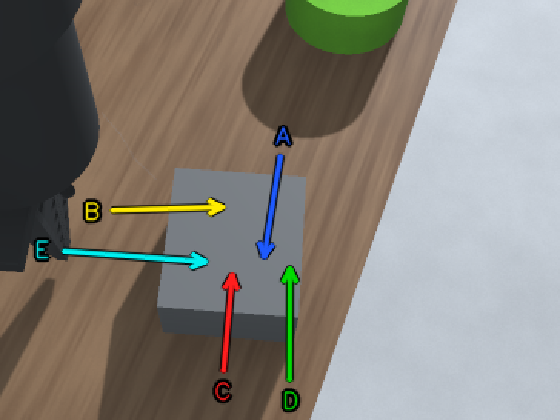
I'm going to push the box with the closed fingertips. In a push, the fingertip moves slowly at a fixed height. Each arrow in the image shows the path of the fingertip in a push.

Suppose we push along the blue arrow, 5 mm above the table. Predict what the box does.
It slides, and turns clockwise by about 20° (seen from above).

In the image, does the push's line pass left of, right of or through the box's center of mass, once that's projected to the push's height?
Right of it

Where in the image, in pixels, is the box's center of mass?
(234, 255)

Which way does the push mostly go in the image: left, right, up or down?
down

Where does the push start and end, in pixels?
From (280, 156) to (264, 256)
